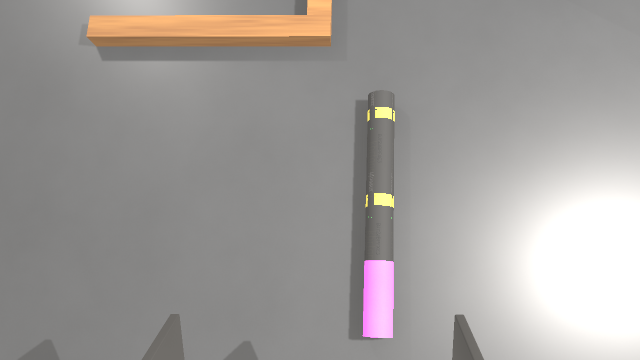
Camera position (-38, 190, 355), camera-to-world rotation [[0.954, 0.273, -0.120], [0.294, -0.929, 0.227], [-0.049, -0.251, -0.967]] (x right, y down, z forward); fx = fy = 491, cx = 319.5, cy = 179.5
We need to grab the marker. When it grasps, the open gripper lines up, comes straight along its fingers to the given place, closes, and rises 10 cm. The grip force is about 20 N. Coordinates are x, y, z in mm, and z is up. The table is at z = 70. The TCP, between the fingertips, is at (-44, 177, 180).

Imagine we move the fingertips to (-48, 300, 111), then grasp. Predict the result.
The fingers miss it, and close on air.

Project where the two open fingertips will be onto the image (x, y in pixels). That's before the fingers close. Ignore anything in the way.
(298, 100) and (471, 97)
